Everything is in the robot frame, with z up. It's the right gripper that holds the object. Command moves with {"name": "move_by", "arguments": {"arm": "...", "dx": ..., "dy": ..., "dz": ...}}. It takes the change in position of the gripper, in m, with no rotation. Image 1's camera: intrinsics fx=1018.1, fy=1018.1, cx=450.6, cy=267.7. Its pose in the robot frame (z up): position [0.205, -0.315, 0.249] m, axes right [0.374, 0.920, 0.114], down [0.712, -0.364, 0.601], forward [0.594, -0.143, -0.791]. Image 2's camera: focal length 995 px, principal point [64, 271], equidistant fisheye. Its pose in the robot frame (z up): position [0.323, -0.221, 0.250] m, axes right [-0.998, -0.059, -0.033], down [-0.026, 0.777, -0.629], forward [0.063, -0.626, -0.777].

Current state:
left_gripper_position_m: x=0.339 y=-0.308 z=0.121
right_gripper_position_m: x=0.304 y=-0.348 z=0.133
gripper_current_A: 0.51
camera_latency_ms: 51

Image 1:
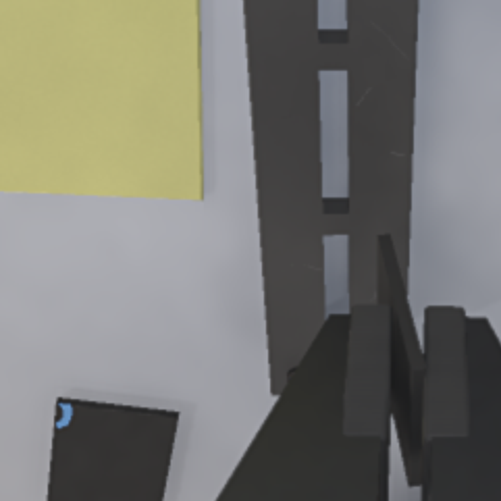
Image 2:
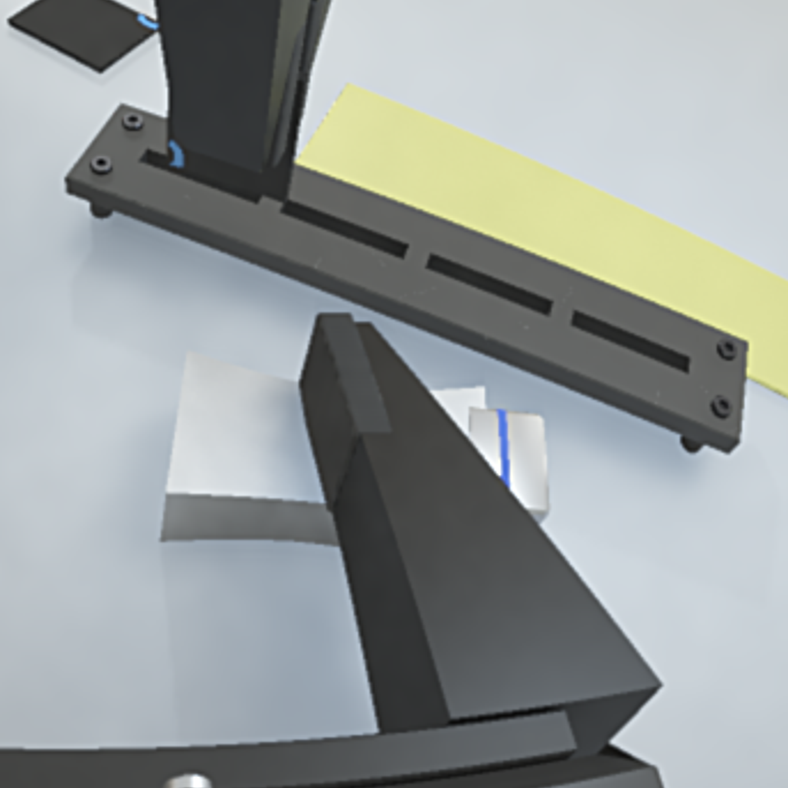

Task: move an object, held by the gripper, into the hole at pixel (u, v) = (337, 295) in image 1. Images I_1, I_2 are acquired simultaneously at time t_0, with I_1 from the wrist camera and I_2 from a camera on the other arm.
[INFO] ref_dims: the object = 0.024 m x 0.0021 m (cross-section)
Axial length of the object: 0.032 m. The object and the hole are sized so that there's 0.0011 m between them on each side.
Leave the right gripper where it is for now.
{"name": "move_by", "arguments": {"arm": "right", "dx": 0.000, "dy": 0.000, "dz": 0.000}}

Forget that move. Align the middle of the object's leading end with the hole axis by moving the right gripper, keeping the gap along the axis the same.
{"name": "move_by", "arguments": {"arm": "right", "dx": 0.004, "dy": -0.010, "dz": 0.000}}
